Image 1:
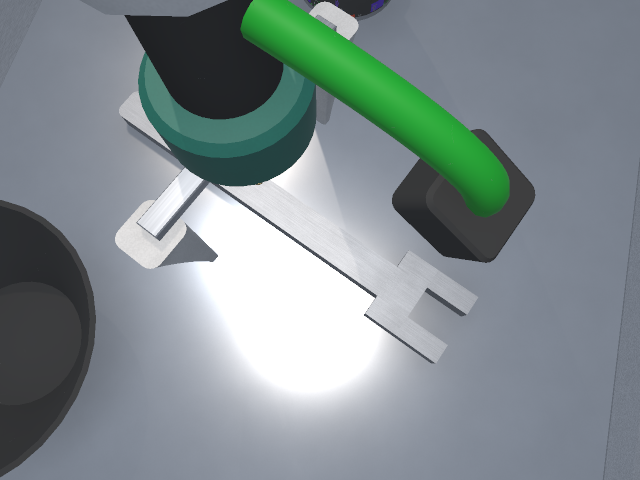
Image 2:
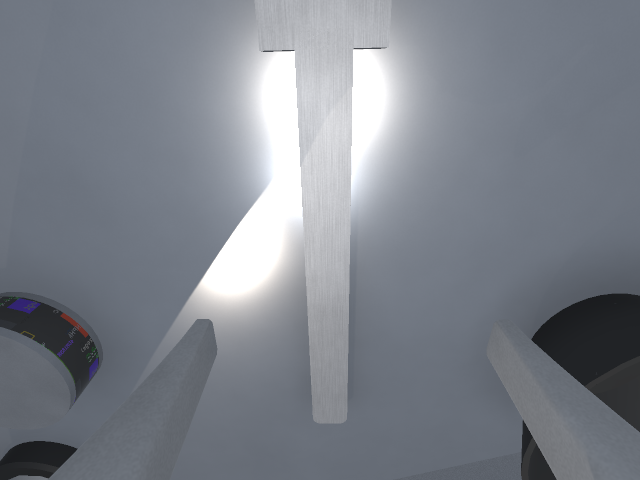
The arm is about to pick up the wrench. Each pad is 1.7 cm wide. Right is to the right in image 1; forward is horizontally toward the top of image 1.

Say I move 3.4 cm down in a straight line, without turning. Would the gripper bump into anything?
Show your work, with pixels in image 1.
Path of the gripper's tip: (262, 180) to (268, 199)
Height above the table: 8.6 cm to 5.2 cm
Nothing is in the way.
Answer: No.
